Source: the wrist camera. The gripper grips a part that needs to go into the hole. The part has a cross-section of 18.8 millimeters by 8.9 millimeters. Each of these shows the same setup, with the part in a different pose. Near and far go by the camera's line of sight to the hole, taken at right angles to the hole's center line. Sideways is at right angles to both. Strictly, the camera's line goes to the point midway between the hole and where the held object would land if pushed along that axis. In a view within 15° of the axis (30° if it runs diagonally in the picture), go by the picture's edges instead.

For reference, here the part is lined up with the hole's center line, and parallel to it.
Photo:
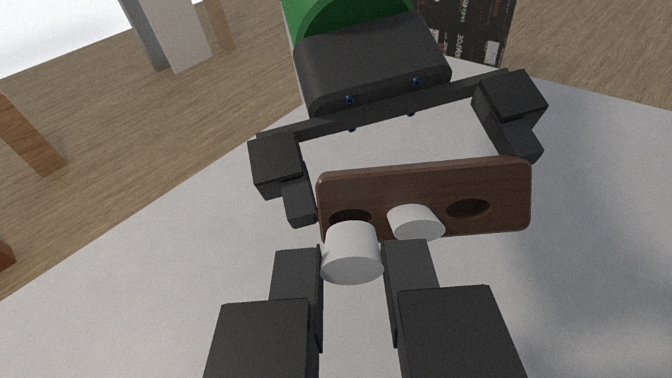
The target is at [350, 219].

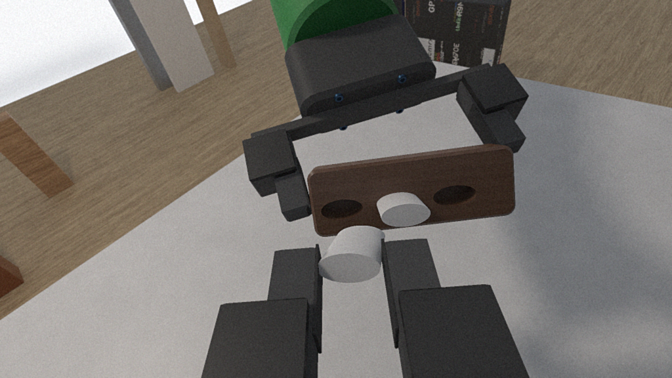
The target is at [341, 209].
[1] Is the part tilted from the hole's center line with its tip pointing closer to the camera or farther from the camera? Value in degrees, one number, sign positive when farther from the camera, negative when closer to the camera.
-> 3

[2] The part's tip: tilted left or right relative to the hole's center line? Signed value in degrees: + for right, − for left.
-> 8

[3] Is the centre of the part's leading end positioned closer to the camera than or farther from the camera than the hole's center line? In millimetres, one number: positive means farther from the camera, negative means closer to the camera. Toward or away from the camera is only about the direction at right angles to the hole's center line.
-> 5

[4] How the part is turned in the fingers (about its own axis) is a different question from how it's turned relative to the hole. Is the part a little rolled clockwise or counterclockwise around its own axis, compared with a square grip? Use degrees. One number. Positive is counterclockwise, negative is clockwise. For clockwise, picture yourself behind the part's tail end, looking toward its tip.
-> -1
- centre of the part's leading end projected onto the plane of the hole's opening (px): [359, 220]

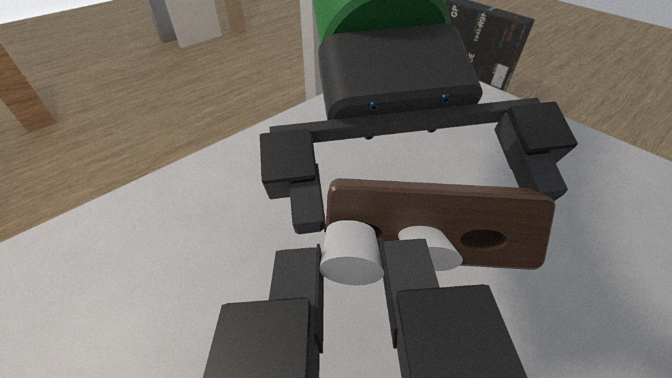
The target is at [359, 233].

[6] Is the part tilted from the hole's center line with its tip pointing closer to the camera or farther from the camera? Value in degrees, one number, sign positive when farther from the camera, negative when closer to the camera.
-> 0

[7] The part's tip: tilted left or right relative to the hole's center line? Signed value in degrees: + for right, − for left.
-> 0

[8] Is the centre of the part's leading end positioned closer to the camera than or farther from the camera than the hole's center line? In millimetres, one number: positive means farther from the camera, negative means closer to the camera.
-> -3

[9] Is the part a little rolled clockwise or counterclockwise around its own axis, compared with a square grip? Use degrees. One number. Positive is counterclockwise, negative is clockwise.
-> -10
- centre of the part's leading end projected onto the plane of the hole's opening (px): [350, 226]

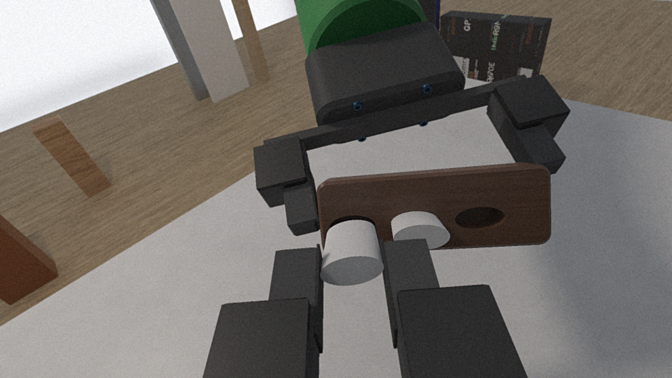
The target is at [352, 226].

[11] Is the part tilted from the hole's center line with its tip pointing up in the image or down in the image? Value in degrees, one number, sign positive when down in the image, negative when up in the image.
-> -5

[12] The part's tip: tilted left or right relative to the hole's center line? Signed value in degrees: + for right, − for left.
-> -5

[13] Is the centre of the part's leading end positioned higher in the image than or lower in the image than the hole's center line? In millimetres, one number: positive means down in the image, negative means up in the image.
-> 0

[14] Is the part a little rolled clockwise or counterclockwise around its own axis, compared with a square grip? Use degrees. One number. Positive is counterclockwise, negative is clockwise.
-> 5
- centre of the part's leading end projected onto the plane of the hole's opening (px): [352, 226]

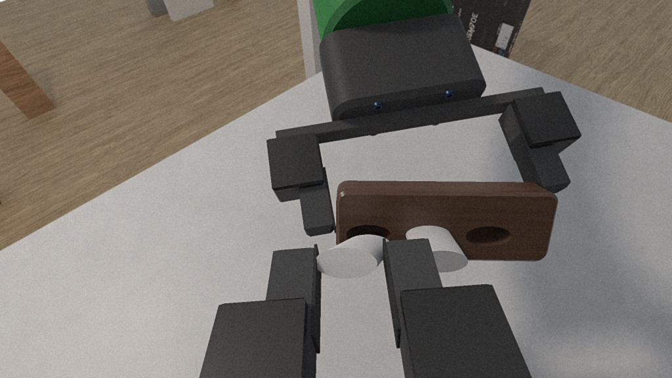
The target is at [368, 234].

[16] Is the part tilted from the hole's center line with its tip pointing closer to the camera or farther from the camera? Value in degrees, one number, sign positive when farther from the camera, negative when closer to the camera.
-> 20

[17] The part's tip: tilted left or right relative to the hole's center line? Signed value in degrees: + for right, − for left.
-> 12

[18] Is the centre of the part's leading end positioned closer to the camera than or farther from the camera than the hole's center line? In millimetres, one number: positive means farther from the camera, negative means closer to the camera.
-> -2

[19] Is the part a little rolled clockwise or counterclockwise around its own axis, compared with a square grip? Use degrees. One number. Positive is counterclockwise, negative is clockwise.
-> -2
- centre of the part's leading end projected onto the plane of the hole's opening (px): [365, 231]

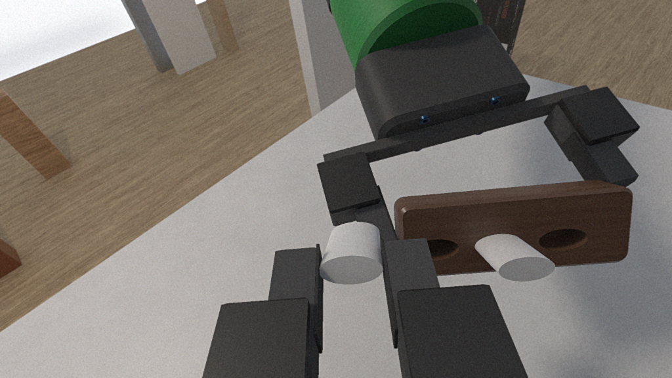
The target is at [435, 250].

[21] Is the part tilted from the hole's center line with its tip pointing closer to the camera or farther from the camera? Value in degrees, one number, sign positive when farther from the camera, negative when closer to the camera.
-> 3

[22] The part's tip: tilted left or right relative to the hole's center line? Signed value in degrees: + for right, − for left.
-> 3

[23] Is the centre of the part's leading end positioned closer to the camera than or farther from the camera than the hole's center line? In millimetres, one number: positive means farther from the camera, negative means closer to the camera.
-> -20

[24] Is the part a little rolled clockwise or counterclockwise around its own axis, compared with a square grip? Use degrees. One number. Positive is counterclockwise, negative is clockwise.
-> 0
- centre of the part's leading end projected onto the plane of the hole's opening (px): [354, 228]

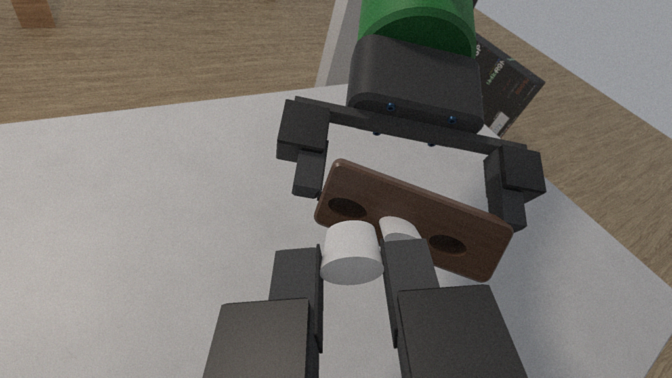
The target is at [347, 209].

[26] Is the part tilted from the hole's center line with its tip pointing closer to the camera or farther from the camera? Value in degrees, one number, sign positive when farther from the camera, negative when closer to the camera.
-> 0

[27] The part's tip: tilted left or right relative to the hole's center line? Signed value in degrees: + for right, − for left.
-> 0

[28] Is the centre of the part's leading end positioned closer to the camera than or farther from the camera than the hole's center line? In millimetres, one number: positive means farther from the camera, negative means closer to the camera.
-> 2

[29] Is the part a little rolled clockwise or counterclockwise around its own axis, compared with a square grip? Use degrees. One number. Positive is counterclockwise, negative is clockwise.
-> 0
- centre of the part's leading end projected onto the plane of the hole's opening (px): [350, 212]

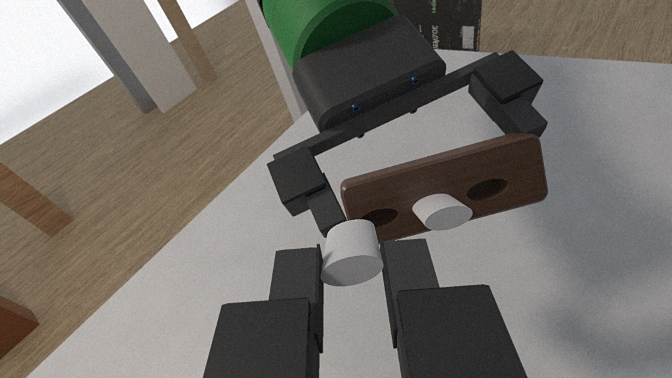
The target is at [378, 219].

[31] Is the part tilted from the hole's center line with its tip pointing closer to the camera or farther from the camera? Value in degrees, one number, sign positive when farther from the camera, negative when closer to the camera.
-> -1

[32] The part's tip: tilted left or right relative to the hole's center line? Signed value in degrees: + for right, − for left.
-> 2

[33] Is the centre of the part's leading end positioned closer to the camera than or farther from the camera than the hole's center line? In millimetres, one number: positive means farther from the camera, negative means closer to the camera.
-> -6

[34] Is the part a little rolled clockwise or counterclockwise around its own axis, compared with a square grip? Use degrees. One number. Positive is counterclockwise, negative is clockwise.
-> 10
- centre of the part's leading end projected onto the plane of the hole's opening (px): [348, 215]
